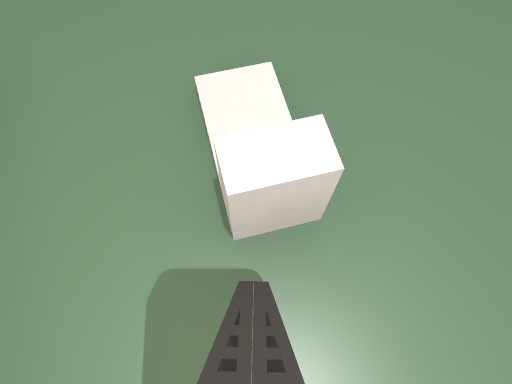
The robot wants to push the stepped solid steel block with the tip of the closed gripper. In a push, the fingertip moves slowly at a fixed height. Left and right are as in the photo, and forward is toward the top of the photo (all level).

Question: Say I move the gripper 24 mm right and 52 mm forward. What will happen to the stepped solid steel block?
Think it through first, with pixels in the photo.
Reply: The push goes from [253, 290] to [322, 135].
In the photo, it goes mostly up.
The center of mass is at [263, 158]. Projected to the push's height, it's at [264, 129].
The push's line passes right of the center of mass.
Pushing up, right of the center of mass, turns it counterclockwise.
Answer: It slides, and turns counterclockwise by about 25° (seen from above).
